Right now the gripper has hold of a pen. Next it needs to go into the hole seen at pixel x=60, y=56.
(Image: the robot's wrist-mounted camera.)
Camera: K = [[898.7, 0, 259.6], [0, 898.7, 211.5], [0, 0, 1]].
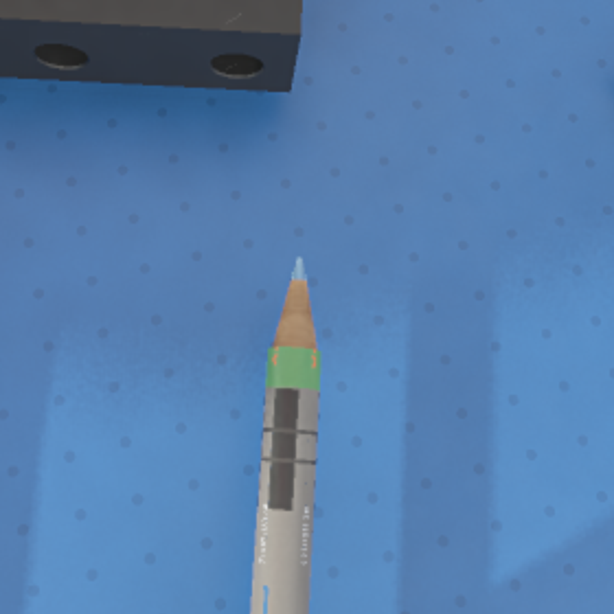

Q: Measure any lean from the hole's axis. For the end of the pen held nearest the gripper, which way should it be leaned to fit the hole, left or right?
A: right
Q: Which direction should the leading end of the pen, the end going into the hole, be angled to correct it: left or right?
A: left
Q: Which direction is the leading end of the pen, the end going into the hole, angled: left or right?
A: right
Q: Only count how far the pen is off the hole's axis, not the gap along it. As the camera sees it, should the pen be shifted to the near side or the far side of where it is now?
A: the far side
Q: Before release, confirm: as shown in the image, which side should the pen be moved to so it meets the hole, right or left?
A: Left
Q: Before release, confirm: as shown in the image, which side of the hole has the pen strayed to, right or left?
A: Right
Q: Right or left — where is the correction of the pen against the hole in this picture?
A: Left
